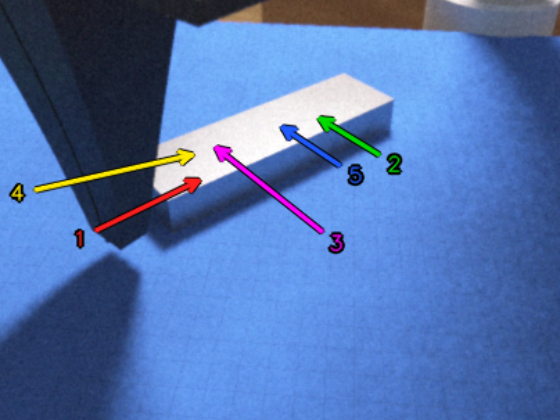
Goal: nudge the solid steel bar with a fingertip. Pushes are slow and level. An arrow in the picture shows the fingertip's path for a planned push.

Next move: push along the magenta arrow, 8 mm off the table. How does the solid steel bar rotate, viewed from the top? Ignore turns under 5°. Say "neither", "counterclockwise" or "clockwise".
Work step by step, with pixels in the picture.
The push goes from (321, 231) to (216, 148).
In the picture, it goes mostly left.
The center of mass is at (271, 141).
The push's line passes below the center of mass.
Pushing left, below the center of mass, turns it clockwise.
Answer: clockwise
